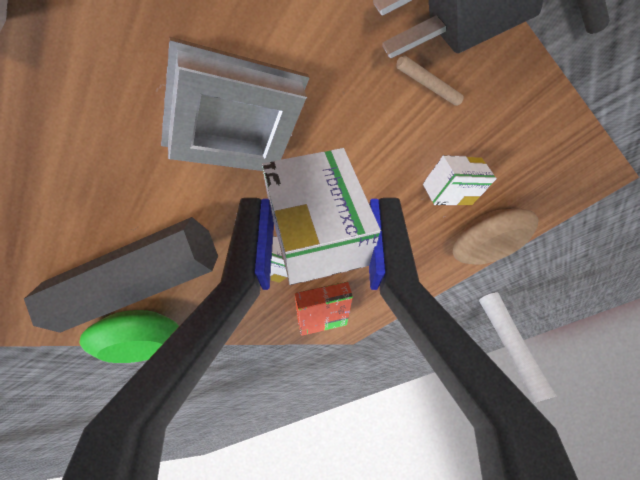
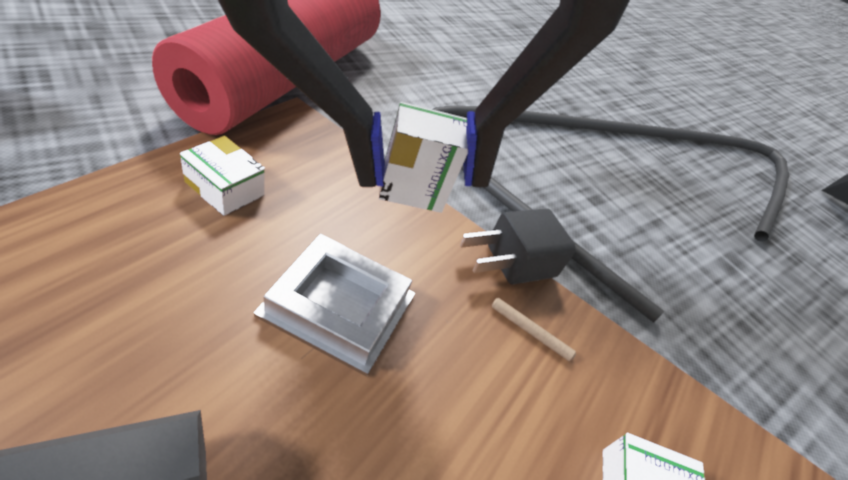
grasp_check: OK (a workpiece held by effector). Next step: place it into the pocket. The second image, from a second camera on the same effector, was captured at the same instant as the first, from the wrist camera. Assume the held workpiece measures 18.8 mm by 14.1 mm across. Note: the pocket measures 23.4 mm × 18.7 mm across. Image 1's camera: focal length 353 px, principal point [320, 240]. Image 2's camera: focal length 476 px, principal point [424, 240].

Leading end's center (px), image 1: [304, 176]
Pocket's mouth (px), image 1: [235, 129]
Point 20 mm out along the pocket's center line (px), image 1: [243, 175]
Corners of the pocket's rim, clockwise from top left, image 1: [201, 96], [279, 112], [263, 157], [193, 146]
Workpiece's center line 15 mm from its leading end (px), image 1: [321, 226]
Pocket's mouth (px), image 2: [342, 287]
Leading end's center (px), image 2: [411, 190]
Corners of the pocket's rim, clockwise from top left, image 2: [326, 253], [386, 284], [360, 324], [295, 290]
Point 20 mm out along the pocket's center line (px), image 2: [350, 247]
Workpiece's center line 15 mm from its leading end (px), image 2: [424, 150]
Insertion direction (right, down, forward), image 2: [-0.24, 0.67, 0.71]
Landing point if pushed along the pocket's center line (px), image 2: [388, 266]
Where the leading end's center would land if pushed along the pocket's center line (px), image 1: [278, 89]

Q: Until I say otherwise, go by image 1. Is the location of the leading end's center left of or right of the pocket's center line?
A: Right

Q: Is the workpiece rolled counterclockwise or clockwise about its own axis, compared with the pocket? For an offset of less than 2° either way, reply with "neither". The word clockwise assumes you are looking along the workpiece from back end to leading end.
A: Counterclockwise

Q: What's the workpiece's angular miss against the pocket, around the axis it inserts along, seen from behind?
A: 23 degrees counterclockwise

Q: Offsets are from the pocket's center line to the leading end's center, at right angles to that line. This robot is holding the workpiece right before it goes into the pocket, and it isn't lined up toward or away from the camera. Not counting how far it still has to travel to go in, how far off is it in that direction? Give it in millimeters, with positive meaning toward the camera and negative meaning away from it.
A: +11.4 mm

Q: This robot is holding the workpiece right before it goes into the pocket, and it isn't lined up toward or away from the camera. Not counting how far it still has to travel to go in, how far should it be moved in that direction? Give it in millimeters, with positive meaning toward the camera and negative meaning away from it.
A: -11.4 mm

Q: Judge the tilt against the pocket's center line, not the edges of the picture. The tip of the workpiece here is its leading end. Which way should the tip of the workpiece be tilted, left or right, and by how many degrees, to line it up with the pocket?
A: Right, 2 degrees

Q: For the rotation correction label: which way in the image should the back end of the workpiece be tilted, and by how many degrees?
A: Left, 2°

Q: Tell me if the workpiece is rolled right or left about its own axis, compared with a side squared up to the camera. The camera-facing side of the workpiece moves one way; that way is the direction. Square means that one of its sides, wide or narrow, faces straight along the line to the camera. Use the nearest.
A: Right

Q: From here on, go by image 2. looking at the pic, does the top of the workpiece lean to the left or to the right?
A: right

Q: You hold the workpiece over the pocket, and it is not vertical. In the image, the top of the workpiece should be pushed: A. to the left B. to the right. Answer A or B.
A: A
